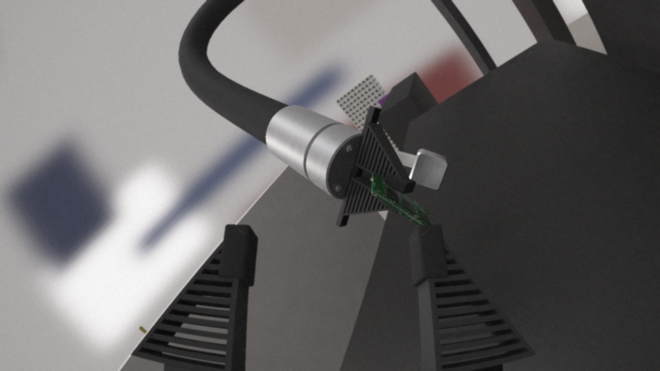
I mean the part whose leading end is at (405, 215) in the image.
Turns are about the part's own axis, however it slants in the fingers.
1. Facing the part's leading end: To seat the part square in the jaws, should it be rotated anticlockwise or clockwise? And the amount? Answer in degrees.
Anticlockwise, 19°
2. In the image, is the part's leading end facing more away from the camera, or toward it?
Toward
